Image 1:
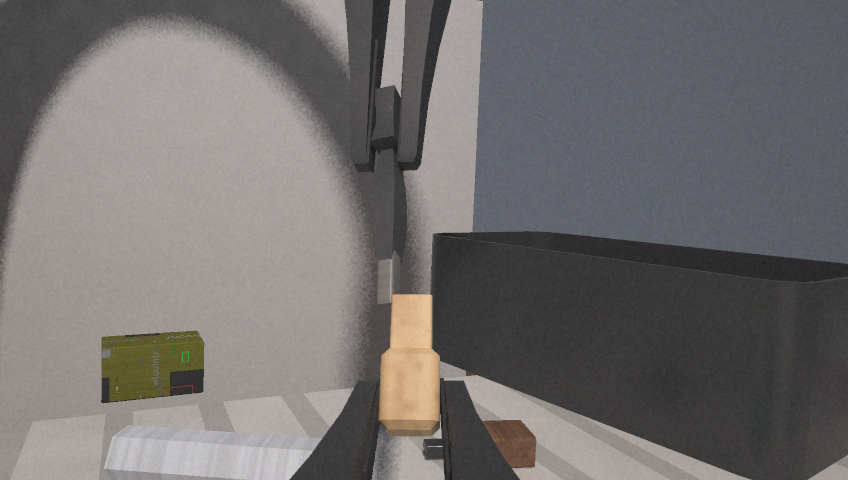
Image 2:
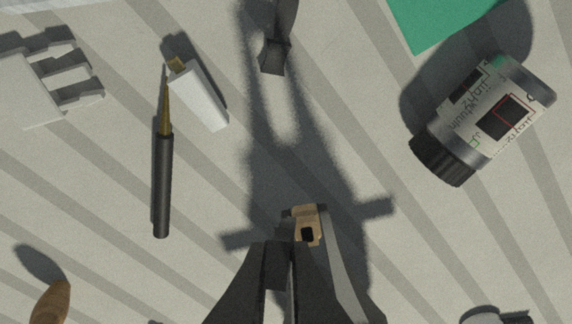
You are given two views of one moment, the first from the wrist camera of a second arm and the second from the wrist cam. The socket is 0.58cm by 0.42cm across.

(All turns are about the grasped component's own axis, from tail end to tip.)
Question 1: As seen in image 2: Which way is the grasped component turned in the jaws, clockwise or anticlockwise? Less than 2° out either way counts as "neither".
Clockwise
